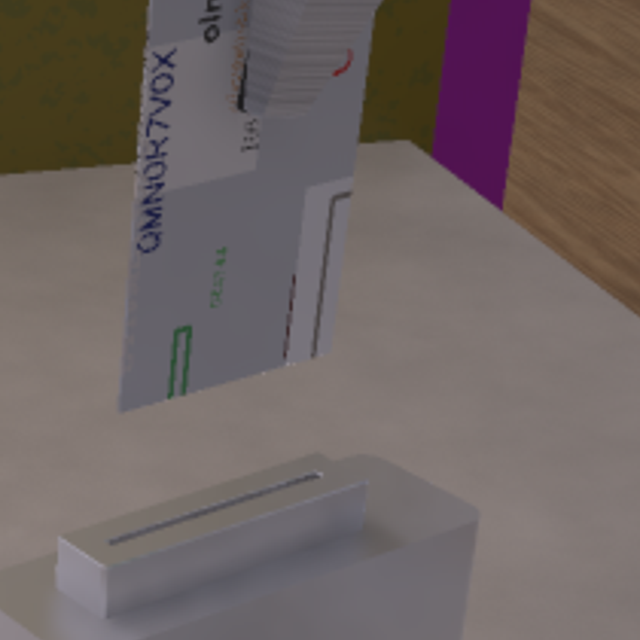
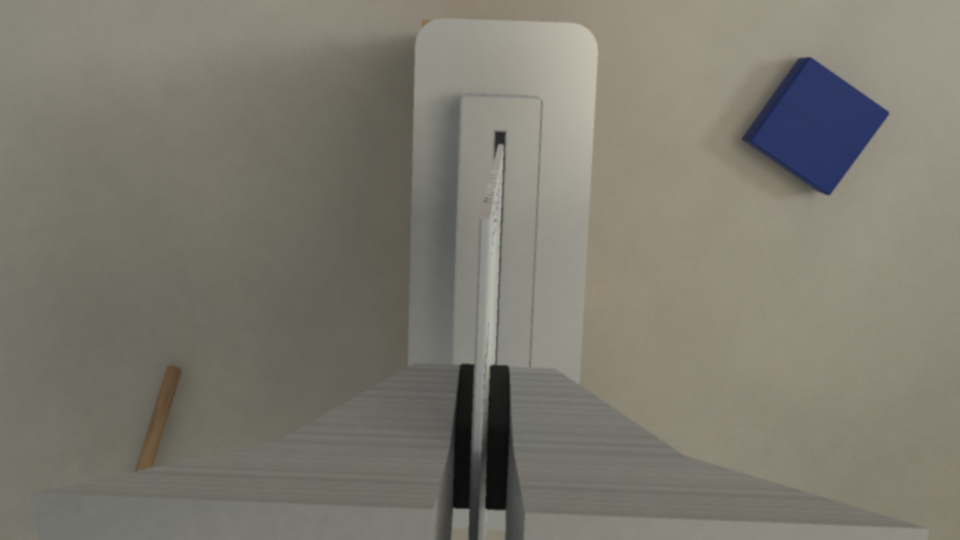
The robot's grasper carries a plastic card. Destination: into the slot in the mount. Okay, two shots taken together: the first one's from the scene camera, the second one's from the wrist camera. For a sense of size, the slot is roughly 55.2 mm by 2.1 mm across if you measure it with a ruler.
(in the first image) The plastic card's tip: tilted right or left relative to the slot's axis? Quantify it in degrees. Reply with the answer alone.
1 deg left
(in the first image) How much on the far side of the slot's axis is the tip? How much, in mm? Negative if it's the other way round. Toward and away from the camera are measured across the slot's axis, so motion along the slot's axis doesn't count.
0.0
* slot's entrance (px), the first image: (216, 507)
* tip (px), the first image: (226, 382)
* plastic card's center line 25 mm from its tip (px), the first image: (238, 265)
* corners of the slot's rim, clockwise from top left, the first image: (106, 540), (314, 471), (321, 475), (112, 544)
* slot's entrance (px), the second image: (495, 270)
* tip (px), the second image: (495, 300)
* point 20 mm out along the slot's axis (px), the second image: (495, 290)
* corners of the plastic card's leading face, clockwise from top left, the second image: (498, 152), (503, 152), (492, 440), (487, 440)
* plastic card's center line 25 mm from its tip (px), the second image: (491, 337)
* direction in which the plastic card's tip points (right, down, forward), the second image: [0.04, -0.19, 0.98]
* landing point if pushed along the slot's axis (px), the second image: (495, 270)
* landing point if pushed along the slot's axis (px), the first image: (216, 507)
